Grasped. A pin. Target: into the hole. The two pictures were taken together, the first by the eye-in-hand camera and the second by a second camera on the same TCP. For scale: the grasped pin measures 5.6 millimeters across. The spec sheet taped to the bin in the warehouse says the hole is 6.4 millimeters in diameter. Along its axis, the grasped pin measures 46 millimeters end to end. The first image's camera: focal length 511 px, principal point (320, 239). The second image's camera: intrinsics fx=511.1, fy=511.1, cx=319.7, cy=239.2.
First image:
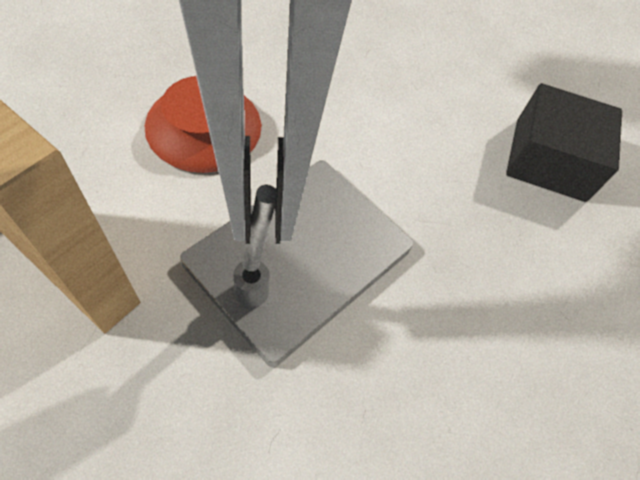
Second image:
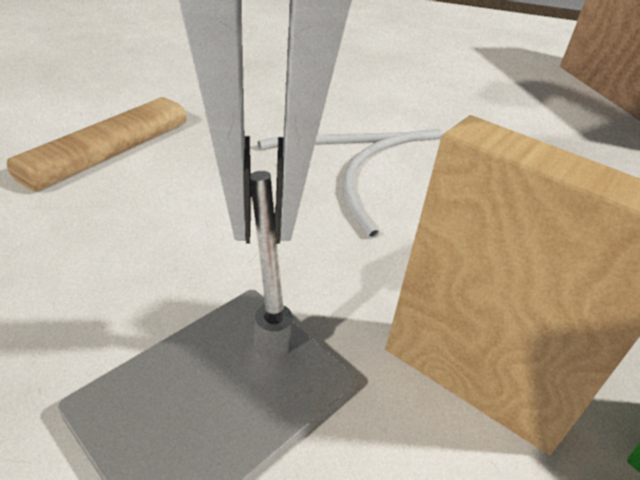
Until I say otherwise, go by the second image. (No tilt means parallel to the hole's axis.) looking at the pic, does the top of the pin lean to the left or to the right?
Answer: left

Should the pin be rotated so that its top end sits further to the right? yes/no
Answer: yes

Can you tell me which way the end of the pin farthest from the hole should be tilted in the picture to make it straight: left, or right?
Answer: Right

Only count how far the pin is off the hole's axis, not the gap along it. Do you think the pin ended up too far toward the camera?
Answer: Yes

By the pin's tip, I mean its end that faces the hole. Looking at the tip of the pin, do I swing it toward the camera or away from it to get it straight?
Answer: Away

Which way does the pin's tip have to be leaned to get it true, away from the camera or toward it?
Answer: Away
